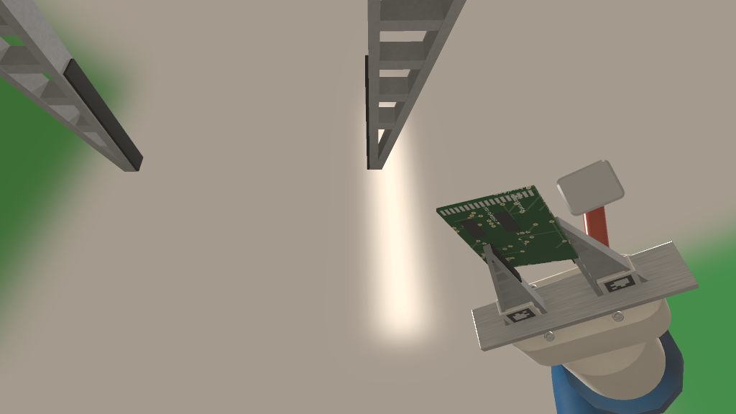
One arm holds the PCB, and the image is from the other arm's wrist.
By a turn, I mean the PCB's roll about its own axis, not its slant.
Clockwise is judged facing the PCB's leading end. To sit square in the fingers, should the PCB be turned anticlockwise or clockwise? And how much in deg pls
Anticlockwise, 14.0 degrees
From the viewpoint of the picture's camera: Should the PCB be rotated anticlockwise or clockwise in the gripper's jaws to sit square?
Anticlockwise
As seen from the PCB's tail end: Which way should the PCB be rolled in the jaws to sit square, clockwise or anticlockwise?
Clockwise
